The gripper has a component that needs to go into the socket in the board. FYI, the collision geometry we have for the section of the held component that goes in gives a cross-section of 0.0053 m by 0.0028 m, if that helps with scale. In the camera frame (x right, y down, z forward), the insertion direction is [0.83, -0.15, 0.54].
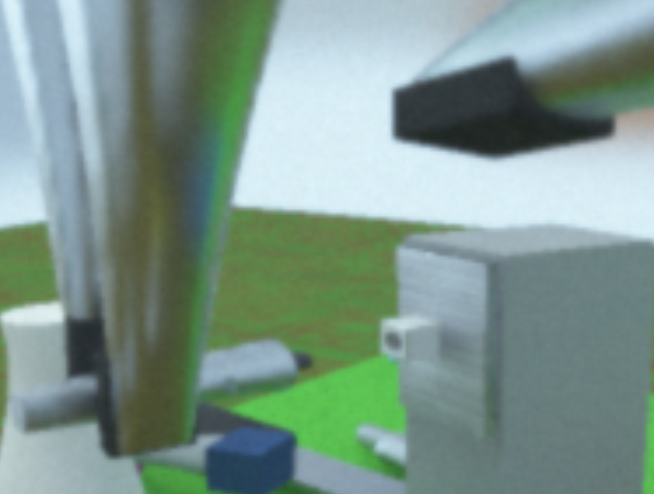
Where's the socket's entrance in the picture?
[393, 341]
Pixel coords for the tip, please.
[304, 359]
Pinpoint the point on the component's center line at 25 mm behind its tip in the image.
[186, 381]
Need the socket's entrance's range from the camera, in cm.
21.6 cm
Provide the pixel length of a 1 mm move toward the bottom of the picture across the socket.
5.2
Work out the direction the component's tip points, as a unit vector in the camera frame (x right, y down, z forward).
[0.78, -0.16, 0.60]
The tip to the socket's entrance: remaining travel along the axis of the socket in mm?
18 mm
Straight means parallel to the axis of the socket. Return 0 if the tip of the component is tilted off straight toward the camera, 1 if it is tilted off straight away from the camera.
1
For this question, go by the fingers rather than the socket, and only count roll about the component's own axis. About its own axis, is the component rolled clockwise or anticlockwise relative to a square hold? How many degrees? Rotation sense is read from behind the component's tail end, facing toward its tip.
Hard to tell from this view: probably between 1.0° anticlockwise and 55.0° anticlockwise. I'd look again from closer, or from another side.
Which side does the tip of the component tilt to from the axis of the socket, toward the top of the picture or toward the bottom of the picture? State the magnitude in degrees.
1.0° up
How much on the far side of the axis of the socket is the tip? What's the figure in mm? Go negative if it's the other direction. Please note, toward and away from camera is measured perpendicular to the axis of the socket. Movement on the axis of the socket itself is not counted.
3
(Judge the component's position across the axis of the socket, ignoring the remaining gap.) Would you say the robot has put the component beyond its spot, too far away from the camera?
Yes
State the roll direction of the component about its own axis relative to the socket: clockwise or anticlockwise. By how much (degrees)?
Can't tell exactly from this view: somewhere between 26.0° clockwise and 29.0° anticlockwise. A closer look or another angle would help.
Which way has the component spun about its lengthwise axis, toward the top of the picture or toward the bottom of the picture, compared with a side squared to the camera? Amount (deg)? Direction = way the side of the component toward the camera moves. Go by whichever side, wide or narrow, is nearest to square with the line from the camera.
Unclear from this view: probably between 28.0° up and 27.0° down. A closer look or another angle would help.
